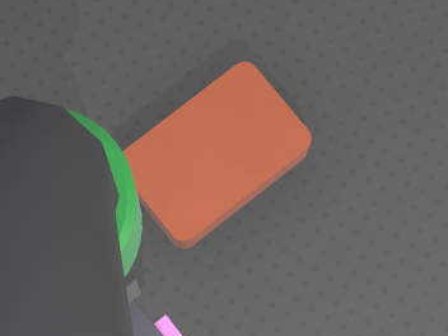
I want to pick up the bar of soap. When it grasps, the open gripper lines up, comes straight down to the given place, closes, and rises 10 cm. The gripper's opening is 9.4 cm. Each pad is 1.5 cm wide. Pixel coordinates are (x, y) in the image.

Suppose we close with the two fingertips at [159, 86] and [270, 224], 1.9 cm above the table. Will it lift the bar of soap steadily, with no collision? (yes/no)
yes
